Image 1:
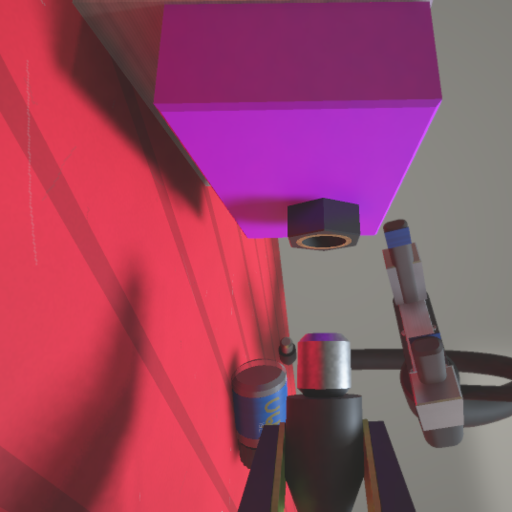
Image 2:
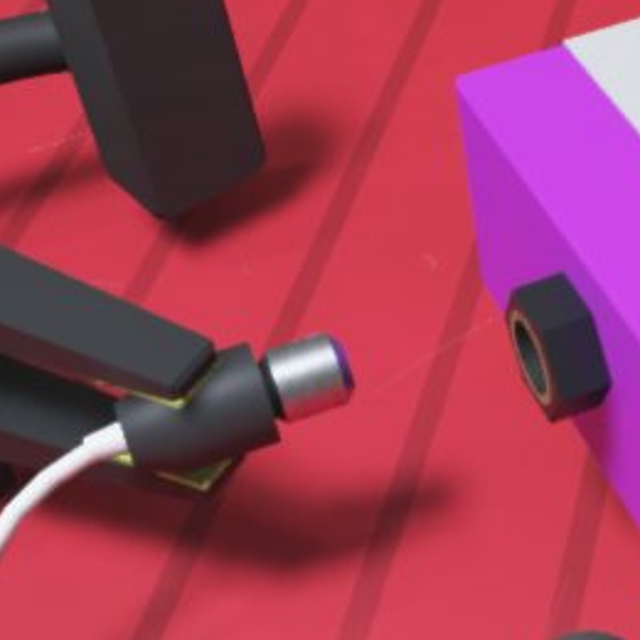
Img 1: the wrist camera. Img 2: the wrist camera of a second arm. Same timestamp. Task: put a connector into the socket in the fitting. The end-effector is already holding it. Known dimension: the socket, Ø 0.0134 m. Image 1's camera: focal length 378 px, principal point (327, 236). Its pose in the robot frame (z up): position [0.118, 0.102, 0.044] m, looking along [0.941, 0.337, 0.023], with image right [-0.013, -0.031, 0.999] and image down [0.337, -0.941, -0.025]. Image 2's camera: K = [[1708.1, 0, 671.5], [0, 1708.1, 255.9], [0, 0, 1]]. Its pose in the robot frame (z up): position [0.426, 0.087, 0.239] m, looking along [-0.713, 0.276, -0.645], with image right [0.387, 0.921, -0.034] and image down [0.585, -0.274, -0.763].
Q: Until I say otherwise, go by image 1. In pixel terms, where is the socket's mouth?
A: (324, 241)
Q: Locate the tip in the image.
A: (323, 334)
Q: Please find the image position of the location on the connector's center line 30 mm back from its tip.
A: (324, 474)
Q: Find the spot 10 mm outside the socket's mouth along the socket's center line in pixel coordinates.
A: (324, 274)
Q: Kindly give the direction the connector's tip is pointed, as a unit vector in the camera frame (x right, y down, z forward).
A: [-0.01, -0.95, 0.32]
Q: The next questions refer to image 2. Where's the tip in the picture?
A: (346, 363)
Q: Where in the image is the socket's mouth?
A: (530, 357)
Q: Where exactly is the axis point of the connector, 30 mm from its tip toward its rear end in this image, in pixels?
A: (167, 423)
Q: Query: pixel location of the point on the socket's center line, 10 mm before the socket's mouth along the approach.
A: (473, 377)
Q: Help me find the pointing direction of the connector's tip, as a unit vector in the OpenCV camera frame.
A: [0.91, -0.30, 0.28]
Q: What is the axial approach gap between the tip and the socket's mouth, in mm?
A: 27 mm
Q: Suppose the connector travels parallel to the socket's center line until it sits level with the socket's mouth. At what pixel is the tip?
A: (498, 311)
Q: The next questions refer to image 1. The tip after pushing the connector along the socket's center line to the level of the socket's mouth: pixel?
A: (321, 227)
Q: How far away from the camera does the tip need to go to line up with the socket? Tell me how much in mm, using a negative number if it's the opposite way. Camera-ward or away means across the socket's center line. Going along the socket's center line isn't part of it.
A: 14
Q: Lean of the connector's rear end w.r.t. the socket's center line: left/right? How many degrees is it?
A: left, 1°
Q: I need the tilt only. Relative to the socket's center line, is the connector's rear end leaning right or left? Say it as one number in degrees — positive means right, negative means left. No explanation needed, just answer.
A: -1
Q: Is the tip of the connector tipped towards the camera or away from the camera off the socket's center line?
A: away
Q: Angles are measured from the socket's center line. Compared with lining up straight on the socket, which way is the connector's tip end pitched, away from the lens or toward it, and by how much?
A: Away from the lens, 3°
